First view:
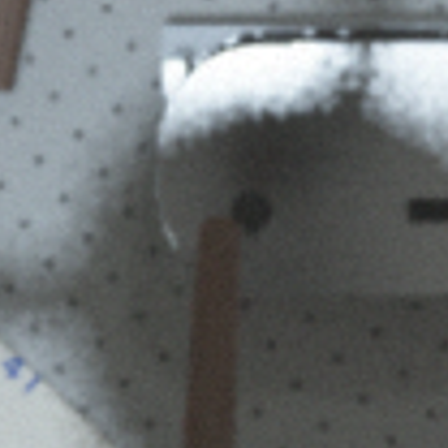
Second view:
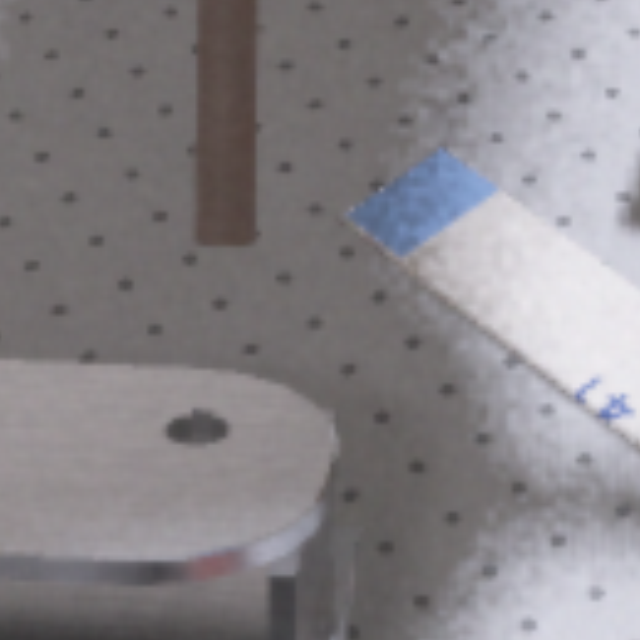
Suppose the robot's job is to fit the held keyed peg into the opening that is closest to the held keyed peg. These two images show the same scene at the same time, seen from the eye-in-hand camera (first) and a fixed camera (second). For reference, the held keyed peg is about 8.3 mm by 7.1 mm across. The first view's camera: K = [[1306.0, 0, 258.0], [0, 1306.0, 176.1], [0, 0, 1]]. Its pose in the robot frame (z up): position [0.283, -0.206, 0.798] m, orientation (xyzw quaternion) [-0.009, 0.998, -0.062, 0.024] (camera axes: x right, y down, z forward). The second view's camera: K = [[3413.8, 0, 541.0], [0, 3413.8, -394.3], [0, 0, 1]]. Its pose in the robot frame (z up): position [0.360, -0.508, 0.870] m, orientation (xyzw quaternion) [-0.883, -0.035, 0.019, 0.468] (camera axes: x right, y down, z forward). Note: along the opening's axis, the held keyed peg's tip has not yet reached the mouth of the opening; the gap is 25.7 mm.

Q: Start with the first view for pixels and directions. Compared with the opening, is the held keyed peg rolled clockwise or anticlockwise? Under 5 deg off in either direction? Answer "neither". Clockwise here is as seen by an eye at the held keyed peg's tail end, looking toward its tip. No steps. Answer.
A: neither
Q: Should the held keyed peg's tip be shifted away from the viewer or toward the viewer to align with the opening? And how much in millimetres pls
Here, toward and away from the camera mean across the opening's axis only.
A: 2 mm away
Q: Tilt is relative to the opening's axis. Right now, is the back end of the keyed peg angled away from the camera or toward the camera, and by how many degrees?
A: Away from the camera, 17 degrees
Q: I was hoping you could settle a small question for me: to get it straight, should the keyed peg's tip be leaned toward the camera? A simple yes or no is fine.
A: No
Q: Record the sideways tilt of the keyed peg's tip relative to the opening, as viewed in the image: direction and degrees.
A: Left, 6°
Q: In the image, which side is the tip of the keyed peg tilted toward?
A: Left
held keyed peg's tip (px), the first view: [219, 233]
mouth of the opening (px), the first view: [251, 211]
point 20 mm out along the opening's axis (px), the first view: [245, 242]
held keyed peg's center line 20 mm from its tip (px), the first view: [215, 307]
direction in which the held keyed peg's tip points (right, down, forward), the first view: [0.00, -0.53, 0.85]
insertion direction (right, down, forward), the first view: [0.04, -0.23, 0.97]
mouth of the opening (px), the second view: [197, 429]
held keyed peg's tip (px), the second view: [225, 243]
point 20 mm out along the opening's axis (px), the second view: [196, 274]
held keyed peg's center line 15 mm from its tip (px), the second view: [226, 113]
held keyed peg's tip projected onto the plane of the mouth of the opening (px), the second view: [225, 443]
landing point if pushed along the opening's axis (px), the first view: [229, 194]
